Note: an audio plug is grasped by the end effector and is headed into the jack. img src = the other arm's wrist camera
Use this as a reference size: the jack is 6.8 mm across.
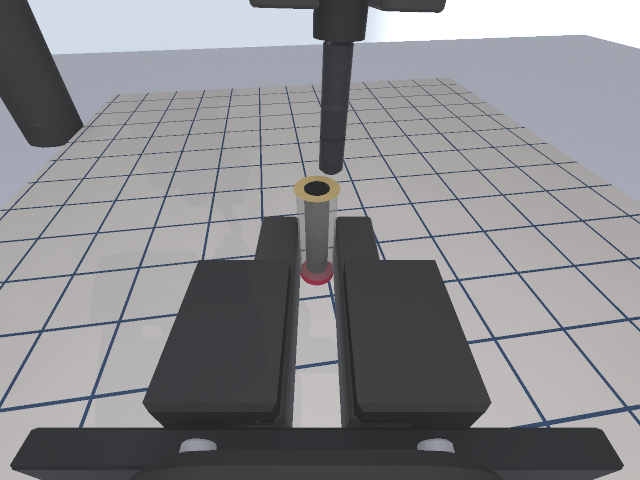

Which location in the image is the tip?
(330, 170)
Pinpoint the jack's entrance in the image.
(316, 188)
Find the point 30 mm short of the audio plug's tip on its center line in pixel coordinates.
(338, 37)
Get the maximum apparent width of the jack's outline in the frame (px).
26 px
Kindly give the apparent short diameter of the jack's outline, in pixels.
15 px
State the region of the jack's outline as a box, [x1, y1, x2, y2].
[303, 181, 330, 196]
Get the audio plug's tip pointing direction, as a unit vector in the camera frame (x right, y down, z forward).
[-0.03, 0.76, 0.65]
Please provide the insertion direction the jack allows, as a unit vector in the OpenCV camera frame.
[0.00, 0.73, 0.68]
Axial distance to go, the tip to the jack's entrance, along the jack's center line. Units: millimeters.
2 mm
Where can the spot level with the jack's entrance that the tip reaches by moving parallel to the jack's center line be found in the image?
(330, 177)
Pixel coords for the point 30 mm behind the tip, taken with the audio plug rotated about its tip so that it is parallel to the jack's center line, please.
(335, 38)
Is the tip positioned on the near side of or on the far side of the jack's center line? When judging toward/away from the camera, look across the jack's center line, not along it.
far side
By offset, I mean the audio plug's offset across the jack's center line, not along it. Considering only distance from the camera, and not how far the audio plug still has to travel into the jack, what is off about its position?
It is too far from the camera
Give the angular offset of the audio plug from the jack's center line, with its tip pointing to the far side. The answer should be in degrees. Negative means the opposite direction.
-3
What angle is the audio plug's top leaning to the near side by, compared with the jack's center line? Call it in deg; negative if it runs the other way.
-3
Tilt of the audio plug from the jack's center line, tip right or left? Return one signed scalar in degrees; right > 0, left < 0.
-1
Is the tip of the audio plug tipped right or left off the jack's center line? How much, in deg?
left, 1 deg
